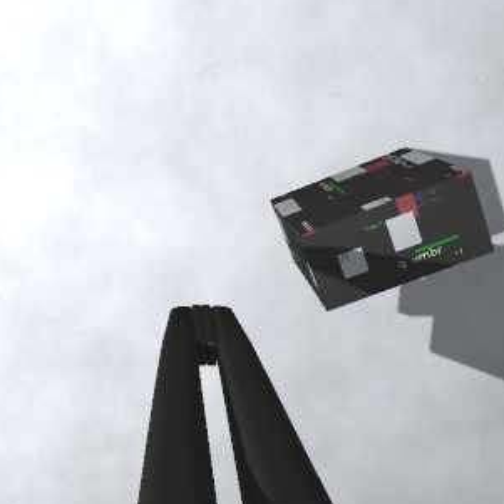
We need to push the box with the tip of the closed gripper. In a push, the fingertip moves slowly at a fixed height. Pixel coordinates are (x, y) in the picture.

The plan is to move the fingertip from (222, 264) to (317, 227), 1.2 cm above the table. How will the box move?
It slides along with almost no turn.
